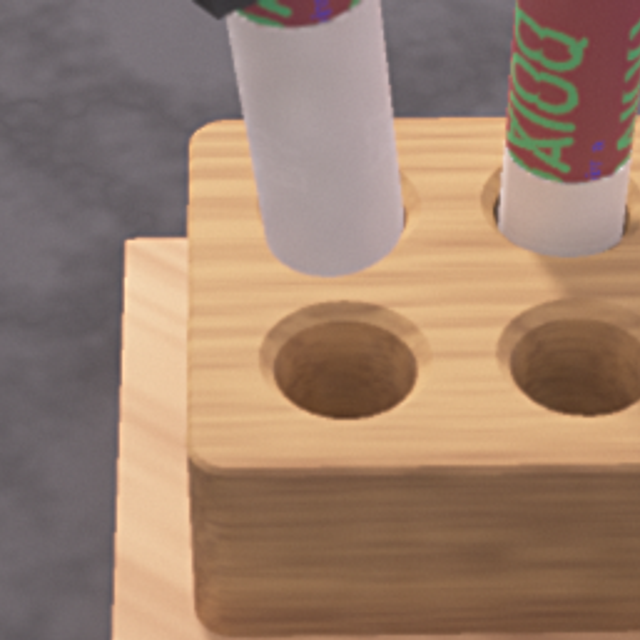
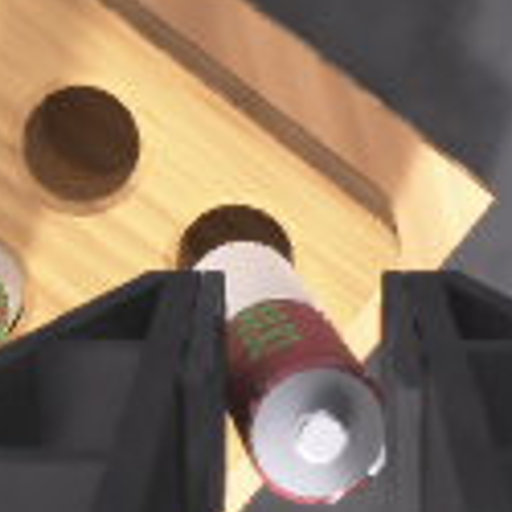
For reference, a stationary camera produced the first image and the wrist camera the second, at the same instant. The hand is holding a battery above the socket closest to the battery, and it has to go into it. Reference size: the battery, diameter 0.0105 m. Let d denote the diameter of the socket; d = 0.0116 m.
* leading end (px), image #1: [334, 229]
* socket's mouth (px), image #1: [345, 358]
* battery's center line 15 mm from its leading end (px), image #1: [312, 75]
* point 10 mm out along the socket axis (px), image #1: [347, 260]
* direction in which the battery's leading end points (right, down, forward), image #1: [0.10, 0.54, 0.83]
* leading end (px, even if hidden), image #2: [242, 297]
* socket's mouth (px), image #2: [234, 264]
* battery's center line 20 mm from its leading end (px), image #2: [272, 350]
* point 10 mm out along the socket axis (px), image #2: [231, 286]
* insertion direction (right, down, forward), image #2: [0.00, -0.20, 0.98]
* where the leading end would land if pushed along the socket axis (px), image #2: [246, 266]
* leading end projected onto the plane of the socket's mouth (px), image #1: [333, 363]

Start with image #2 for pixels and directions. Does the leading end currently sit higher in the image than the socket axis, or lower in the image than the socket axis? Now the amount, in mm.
0 mm

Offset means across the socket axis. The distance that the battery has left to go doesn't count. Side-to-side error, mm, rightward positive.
1 mm

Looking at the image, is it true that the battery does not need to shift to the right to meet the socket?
Yes

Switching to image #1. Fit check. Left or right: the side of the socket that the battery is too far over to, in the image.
Left

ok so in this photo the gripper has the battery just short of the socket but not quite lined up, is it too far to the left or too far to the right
too far to the left
